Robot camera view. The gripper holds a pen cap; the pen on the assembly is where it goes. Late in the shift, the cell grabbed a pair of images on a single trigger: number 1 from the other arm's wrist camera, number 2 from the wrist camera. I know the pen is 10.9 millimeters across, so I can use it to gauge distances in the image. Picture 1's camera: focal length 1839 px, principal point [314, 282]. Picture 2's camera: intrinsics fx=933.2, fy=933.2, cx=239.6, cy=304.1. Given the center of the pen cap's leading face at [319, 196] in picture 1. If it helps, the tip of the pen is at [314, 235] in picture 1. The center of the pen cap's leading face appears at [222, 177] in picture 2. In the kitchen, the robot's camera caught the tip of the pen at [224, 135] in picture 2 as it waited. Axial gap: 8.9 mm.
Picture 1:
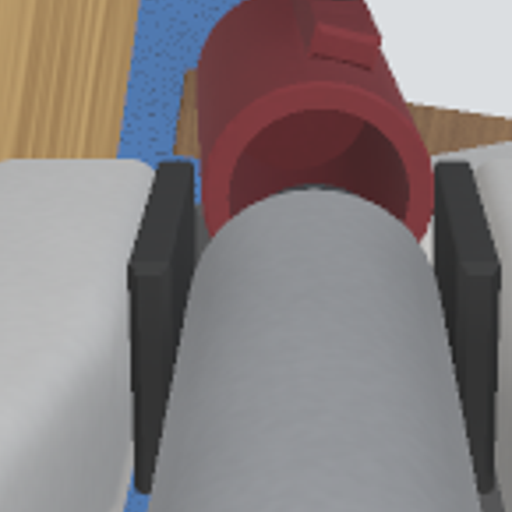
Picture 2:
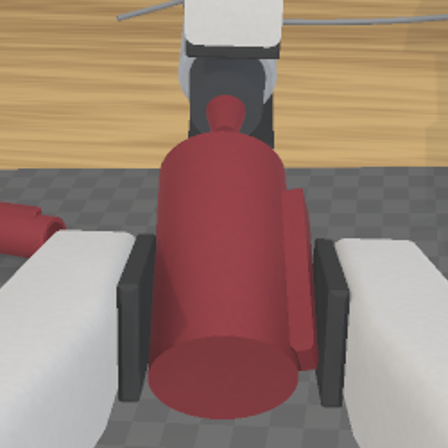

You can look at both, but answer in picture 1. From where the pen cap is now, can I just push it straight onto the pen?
No. Tilt the pen cap's tail end 4° right, pivoting on its leading end. Then push it straight on.
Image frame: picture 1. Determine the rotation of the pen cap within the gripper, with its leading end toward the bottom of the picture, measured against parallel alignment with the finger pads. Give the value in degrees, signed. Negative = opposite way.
2
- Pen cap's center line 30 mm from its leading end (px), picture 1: [291, 82]
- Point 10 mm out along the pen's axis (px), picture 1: [314, 191]
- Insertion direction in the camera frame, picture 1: [0.00, 0.33, -0.95]
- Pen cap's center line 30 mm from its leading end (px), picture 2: [223, 378]
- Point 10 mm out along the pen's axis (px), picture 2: [222, 185]
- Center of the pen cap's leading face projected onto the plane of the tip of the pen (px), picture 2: [224, 133]
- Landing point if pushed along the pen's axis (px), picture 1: [319, 236]
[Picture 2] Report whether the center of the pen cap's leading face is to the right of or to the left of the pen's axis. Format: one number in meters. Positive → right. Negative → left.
-0.0001
